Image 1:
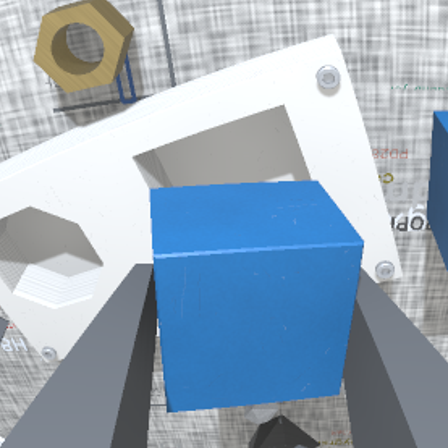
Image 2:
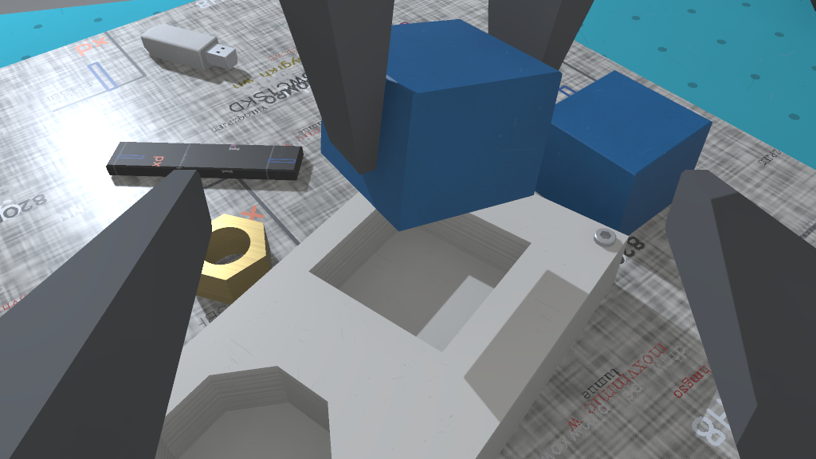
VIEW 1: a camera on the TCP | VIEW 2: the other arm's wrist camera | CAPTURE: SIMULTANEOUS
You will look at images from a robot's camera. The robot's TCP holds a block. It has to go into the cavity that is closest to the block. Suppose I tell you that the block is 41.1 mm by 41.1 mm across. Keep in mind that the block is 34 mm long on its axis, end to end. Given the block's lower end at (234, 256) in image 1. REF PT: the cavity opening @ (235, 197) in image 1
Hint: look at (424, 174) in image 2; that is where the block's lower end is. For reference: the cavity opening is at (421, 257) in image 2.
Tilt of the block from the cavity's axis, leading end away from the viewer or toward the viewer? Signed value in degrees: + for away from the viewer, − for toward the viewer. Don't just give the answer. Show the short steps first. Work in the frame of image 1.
Leading end at (234, 256)
30 mm back along its center line: (255, 325)
If it were straight, that would be at (225, 338)
The difference has a component of 14.1 px toward the viewer
At about 3.33 px/mm, that's 14.1 / 3.33 = 4.2 mm
Its tail end leans asin(4.2 / 30) = 8° that way, so its leading end points away from the viewer
Answer: 8

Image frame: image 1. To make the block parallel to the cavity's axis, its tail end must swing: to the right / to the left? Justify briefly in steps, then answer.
Leading end at (234, 256)
30 mm back along its center line: (255, 325)
If it were straight, that would be at (225, 338)
The difference has a component of 28.2 px to the right
At about 4.65 px/mm, that's 28.2 / 4.65 = 6.1 mm
Its tail end leans asin(6.1 / 30) = 12° that way, so its leading end points to the left
Answer: Left

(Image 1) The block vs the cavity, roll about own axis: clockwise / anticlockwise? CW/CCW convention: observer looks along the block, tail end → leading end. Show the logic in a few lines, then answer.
Across its leading end, its midline runs from (156, 262) to (309, 251)
Matched to the cavity, that would run from (164, 286) to (305, 226)
So it's rolled about 22° clockwise
Answer: Clockwise
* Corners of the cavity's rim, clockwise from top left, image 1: (131, 156), (284, 104), (331, 238), (195, 274)
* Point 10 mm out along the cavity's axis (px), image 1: (233, 214)
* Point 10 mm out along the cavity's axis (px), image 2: (421, 234)
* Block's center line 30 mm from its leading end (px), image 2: (438, 66)
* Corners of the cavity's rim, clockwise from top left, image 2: (308, 271), (405, 181), (531, 243), (442, 352)
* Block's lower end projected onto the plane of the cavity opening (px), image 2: (425, 253)
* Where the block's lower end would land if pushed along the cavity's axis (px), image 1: (240, 195)

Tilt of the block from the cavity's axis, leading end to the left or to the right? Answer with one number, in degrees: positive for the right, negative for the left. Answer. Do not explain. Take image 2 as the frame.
-7

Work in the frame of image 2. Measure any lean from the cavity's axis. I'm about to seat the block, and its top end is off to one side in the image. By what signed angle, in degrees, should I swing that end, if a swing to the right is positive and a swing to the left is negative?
-7°
